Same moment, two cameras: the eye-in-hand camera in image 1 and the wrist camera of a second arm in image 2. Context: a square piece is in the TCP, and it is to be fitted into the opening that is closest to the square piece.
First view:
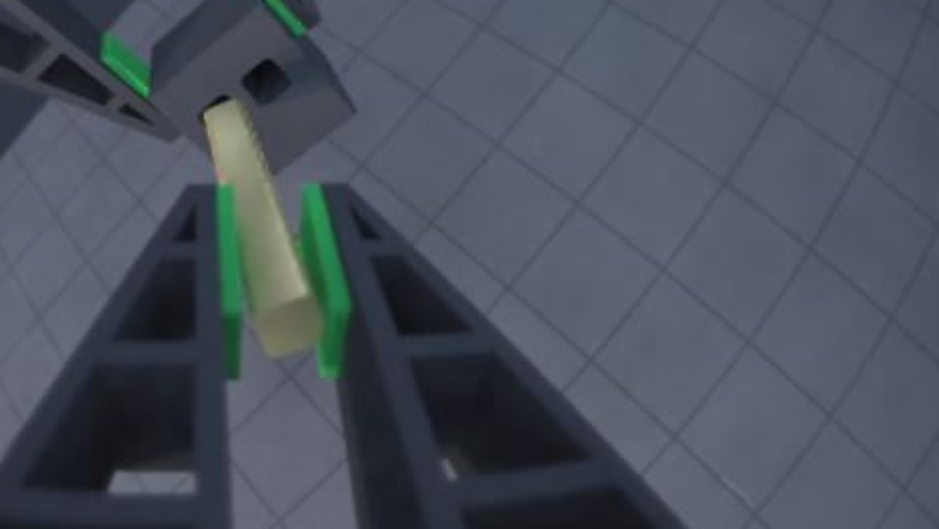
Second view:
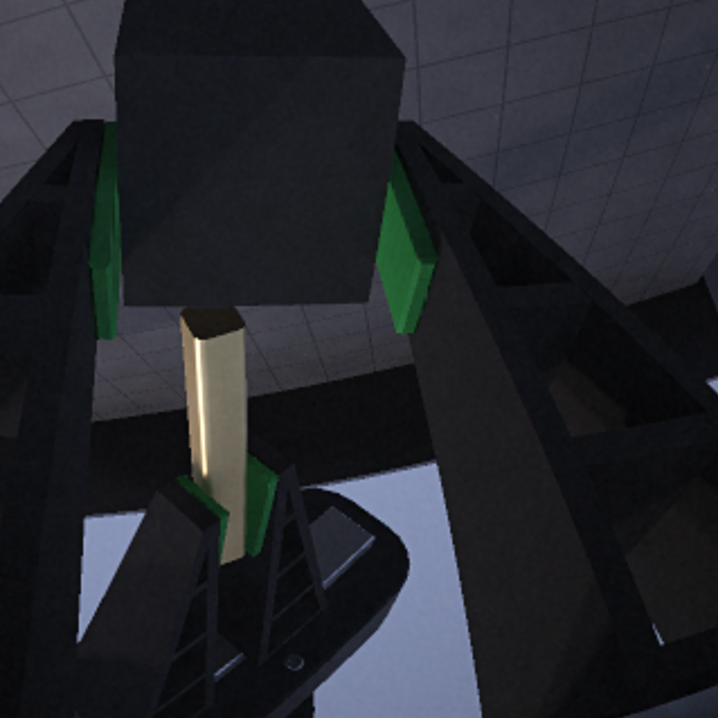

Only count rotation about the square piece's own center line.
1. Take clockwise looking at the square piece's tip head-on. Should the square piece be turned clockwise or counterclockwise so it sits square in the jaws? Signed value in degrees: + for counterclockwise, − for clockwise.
22
